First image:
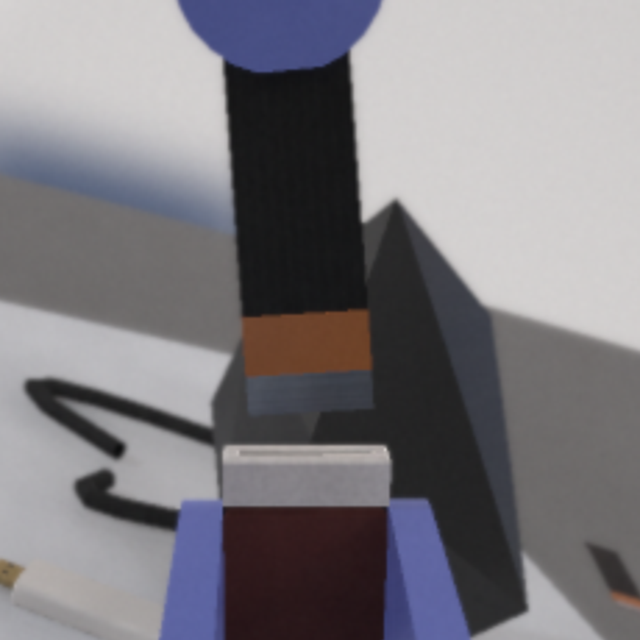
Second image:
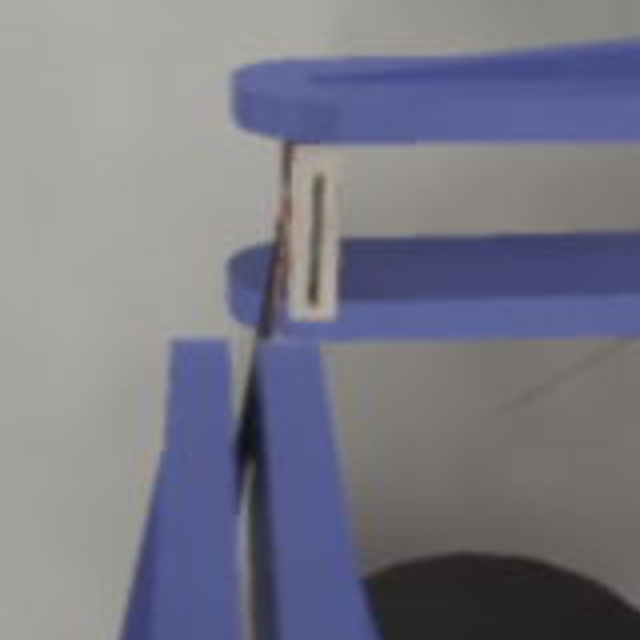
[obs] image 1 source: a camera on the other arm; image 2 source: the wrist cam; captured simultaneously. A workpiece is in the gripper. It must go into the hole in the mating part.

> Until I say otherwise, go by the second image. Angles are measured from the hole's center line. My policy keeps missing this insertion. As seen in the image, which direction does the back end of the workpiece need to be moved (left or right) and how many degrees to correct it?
Right, 7.5 degrees
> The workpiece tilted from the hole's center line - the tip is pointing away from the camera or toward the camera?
toward
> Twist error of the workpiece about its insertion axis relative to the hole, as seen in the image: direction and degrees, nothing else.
clockwise 3.6°
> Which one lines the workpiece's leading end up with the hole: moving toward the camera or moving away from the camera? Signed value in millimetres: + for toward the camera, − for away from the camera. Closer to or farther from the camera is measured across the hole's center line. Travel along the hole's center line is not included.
-1.3
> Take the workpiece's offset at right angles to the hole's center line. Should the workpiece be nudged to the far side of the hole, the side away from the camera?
Yes
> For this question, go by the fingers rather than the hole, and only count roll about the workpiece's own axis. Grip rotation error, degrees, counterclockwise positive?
-3.4°
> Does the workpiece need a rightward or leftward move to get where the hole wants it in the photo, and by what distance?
Rightward, 3.3 mm
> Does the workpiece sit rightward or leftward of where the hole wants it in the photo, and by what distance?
Leftward, 3.3 mm
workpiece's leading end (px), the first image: [311, 411]
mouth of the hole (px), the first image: [306, 451]
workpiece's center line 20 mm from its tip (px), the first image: [297, 213]
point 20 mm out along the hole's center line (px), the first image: [308, 251]
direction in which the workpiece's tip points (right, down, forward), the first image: [0.07, 0.98, 0.17]
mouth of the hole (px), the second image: [316, 241]
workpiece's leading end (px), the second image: [281, 244]
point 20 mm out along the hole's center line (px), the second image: [332, 315]
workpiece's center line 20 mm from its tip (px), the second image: [264, 335]
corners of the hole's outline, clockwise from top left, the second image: [313, 175], [324, 175], [318, 305], [308, 305]
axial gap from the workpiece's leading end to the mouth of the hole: 3.0 mm
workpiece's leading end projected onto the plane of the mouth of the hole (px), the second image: [279, 234]
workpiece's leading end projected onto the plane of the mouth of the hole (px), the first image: [310, 439]
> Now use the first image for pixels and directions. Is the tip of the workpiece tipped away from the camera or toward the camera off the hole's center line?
toward
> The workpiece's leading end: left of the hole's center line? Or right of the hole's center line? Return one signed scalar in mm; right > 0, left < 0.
+0.5
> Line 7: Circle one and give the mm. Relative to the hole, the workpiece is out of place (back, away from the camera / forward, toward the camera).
Back, away from the camera, 3.5 mm
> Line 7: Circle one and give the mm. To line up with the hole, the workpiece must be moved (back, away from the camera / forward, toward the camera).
Forward, toward the camera, 3.5 mm
